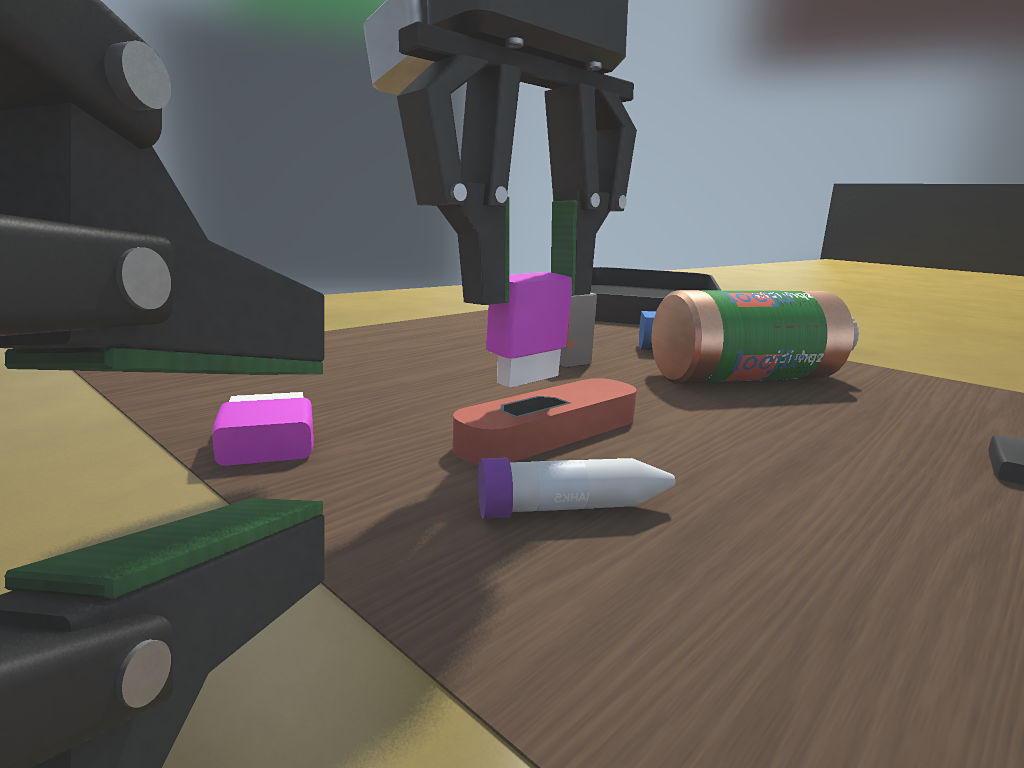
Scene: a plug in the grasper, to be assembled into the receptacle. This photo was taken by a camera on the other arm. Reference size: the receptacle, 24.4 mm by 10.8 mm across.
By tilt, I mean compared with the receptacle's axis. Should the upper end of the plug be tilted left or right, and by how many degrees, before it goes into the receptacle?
Left, 2 degrees
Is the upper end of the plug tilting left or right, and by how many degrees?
Right, 2 degrees
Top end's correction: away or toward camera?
away
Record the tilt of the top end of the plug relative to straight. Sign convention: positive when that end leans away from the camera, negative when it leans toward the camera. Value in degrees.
-3°
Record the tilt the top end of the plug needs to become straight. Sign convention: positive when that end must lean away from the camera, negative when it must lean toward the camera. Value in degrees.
3°
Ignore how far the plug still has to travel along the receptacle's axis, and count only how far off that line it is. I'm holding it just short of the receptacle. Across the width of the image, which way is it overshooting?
To the left.
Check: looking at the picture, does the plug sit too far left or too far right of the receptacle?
Too far left
